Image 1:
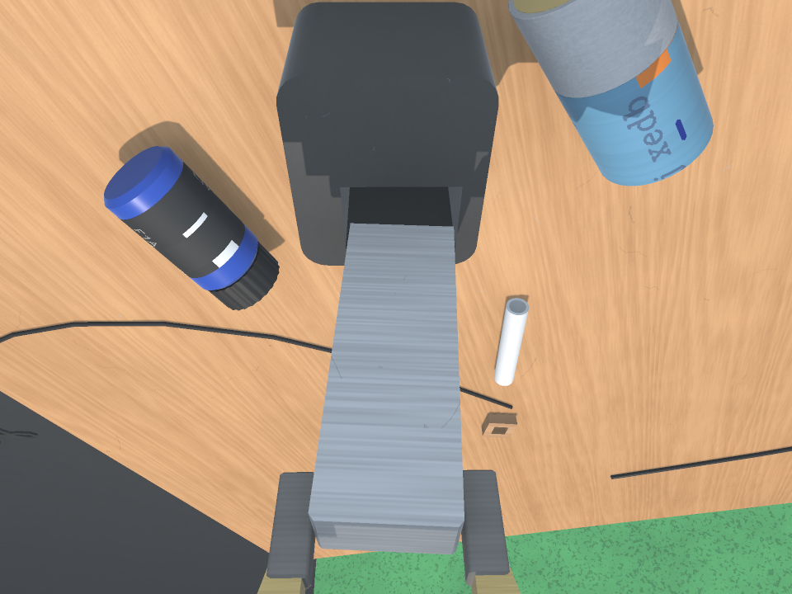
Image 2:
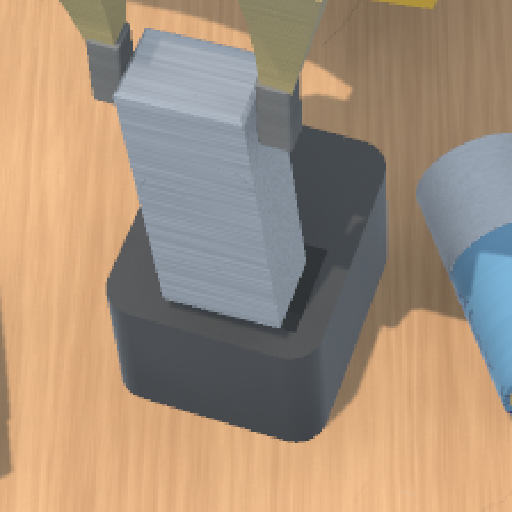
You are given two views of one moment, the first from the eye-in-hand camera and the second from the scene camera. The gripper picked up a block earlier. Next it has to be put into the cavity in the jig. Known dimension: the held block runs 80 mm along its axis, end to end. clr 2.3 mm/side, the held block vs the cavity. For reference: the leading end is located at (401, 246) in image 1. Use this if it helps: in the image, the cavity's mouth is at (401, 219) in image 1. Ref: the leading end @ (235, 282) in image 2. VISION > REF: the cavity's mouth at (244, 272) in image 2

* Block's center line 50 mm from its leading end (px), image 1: (393, 400)
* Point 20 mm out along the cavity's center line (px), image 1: (402, 270)
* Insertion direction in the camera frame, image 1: [-0.02, -0.75, 0.66]
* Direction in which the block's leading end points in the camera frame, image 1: [0.04, -0.75, 0.66]
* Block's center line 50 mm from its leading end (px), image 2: (210, 157)
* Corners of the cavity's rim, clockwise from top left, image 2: (195, 213), (327, 250), (295, 332), (160, 294)
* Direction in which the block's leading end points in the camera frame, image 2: [0.08, 0.62, 0.78]
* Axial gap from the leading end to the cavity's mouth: 5 mm
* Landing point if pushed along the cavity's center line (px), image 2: (236, 293)
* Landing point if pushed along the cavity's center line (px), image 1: (401, 234)

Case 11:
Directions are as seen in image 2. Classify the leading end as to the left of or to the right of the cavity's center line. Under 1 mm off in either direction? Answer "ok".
Left

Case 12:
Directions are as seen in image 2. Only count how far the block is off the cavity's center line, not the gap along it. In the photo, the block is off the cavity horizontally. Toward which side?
The left side

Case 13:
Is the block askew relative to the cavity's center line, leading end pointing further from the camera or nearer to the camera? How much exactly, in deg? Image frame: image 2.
Nearer, 1.3 degrees

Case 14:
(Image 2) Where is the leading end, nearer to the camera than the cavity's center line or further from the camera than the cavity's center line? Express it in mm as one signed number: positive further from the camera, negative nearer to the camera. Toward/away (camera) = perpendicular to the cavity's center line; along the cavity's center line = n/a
-5

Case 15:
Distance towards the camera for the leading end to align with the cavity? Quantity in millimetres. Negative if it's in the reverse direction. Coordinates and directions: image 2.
-5

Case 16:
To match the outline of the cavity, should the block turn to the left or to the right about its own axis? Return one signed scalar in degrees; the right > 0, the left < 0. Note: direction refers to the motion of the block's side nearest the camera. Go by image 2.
0.0

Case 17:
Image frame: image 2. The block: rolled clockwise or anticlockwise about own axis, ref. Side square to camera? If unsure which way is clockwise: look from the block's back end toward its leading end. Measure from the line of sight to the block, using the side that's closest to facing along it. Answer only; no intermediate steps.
Clockwise

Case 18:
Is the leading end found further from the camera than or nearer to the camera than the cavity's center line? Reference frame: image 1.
Further
